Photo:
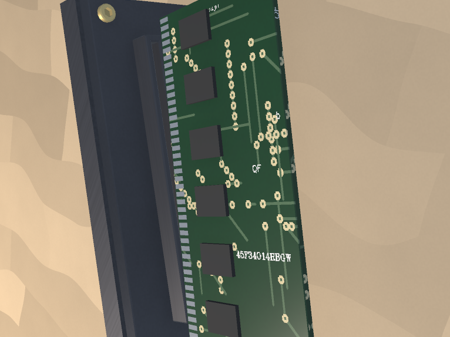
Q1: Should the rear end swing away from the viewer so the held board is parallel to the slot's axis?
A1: Yes
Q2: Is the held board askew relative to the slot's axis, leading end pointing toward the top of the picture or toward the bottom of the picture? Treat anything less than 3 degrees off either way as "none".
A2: none
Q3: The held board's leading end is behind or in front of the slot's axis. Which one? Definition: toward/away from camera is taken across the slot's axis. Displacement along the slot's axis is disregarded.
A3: In front
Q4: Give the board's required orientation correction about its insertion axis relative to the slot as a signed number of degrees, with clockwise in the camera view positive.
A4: -3°
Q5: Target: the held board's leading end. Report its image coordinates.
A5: (176, 176)
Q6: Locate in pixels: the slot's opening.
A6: (175, 176)
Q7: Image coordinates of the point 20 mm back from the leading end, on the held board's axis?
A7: (223, 172)
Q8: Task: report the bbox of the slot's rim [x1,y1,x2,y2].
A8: [152, 44, 198, 311]
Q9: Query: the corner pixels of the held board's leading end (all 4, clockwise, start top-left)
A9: (159, 26), (164, 26), (193, 332), (188, 334)
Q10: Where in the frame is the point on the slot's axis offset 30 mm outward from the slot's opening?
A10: (242, 167)
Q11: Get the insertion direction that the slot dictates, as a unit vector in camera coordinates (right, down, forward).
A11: [-0.71, 0.14, 0.69]
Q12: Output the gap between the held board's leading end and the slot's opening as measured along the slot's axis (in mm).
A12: 23.3 mm
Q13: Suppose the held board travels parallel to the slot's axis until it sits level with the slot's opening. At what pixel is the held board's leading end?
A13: (126, 182)
